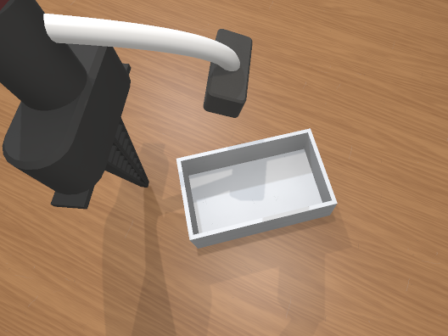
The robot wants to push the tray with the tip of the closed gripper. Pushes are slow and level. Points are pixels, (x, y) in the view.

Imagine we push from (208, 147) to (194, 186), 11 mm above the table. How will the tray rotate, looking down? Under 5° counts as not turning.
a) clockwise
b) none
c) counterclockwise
c
